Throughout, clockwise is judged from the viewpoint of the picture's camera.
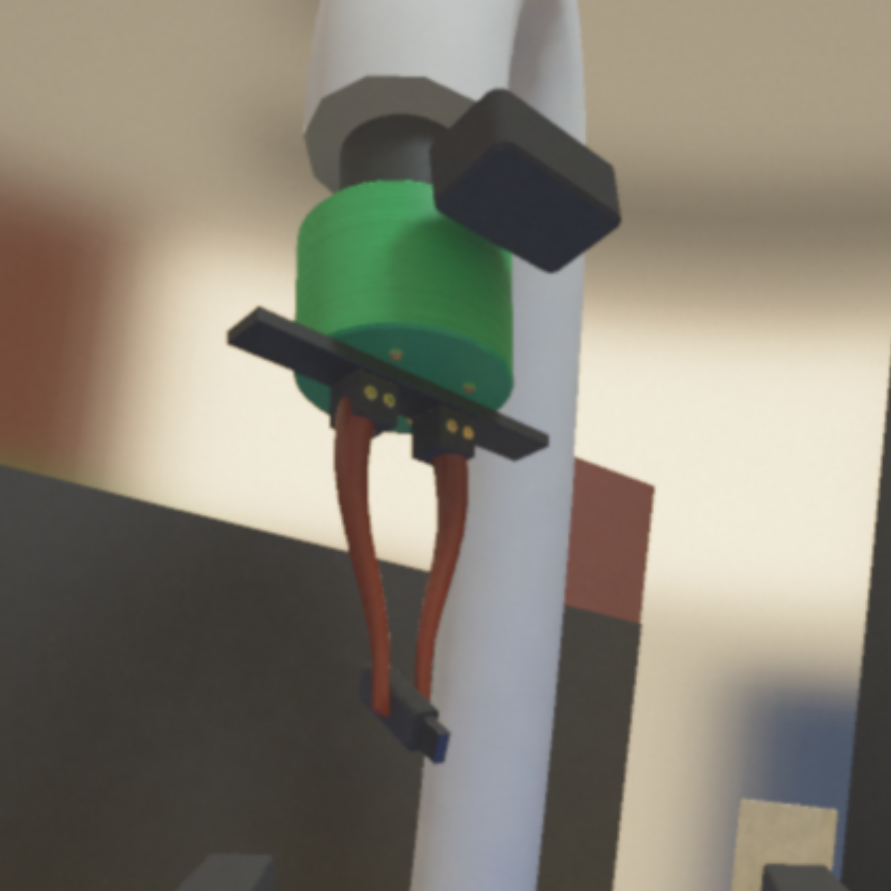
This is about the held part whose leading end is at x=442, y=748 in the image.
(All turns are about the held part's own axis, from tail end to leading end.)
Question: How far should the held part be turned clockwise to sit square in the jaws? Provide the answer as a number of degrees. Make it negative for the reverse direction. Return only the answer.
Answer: +15
